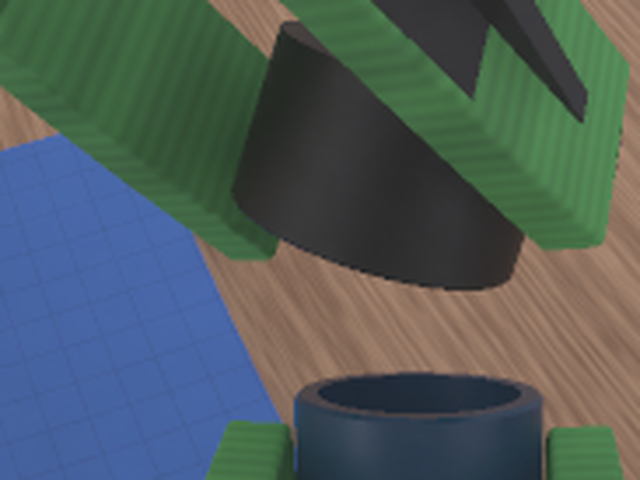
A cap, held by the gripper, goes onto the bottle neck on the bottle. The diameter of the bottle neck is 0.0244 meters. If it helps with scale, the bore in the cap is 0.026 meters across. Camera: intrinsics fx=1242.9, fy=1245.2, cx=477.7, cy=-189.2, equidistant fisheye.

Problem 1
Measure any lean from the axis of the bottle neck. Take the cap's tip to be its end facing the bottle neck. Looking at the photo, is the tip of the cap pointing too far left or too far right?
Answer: It's pointing too far left.
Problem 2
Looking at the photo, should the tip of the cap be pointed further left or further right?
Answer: It should be pointed further right.
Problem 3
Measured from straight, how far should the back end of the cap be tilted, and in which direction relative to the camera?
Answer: 11°, away from the camera
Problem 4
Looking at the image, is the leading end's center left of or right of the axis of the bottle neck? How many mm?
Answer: 4.6 mm left
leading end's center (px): [372, 232]
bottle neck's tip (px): [419, 392]
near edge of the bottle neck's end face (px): [421, 417]
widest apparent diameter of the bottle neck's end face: 239 px
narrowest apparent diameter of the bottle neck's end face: 46 px
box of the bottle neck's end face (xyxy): [299, 372, 538, 417]
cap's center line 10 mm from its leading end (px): [401, 138]
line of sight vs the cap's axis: 75°
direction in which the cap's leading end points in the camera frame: [-0.29, 0.95, -0.08]
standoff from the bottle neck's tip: 16.2 mm
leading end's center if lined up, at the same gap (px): [419, 233]
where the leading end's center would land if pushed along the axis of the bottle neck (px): [372, 392]
